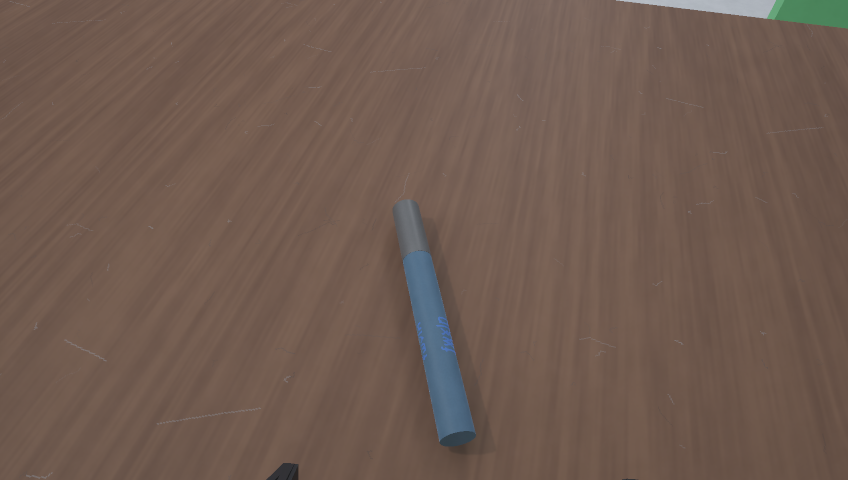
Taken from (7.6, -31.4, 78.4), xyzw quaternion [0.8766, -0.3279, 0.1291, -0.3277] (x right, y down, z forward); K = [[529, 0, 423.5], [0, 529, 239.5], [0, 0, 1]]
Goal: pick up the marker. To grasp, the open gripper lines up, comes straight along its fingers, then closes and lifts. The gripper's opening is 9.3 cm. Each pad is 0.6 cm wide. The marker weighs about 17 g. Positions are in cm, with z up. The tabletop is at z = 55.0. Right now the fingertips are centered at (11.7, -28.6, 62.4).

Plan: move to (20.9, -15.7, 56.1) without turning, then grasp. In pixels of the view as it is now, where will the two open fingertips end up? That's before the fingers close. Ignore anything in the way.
(331, 223) and (493, 229)

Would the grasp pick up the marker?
Yes.
